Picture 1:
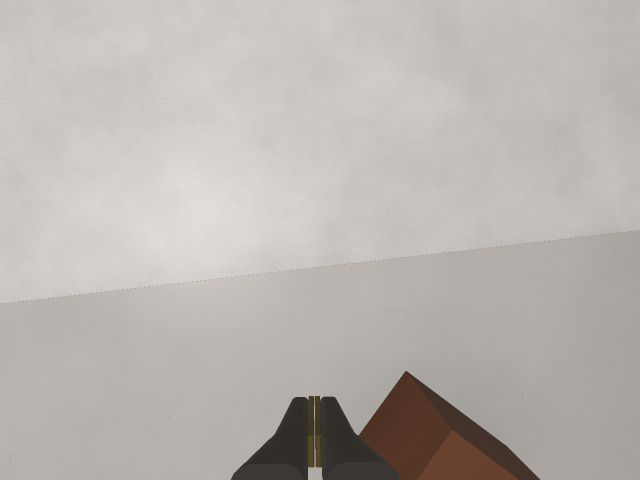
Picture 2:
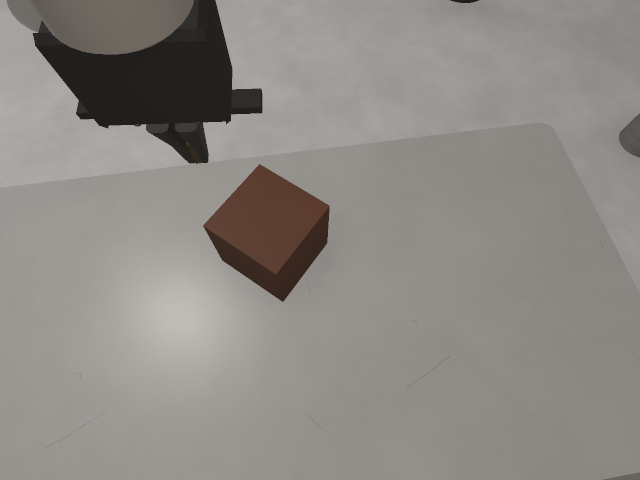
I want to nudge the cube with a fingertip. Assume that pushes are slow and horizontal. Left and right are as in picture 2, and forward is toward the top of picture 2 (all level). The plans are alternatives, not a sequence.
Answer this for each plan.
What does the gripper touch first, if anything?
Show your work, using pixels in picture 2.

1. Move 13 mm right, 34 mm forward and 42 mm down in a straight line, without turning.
Path of the gripper's tip: (198, 158) to (232, 156)
Height above the table: 59 mm to 17 mm
Nothing is in the way.
Answer: Nothing

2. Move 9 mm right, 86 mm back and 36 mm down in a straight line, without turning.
Path of the gripper's tip: (198, 158) to (210, 290)
Height above the table: 59 mm to 22 mm
After 46 mm, a finger hits the cube at (209, 219).
Answer: The cube

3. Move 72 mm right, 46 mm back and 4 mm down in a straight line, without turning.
Path of the gripper's tip: (198, 158) to (299, 219)
Height above the table: 59 mm to 54 mm
After 31 mm, a finger hits the cube at (243, 182).
Answer: The cube

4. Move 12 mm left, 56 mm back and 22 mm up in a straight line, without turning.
Path of the gripper's tip: (198, 158) to (157, 212)
Height above the table: 59 mm to 81 mm
Nothing is in the way.
Answer: Nothing

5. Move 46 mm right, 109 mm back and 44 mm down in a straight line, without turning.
Path of the gripper's tip: (198, 158) to (261, 325)
Height above the table: 59 mm to 15 mm
After 37 mm, a finger hits the cube at (223, 204).
Answer: The cube
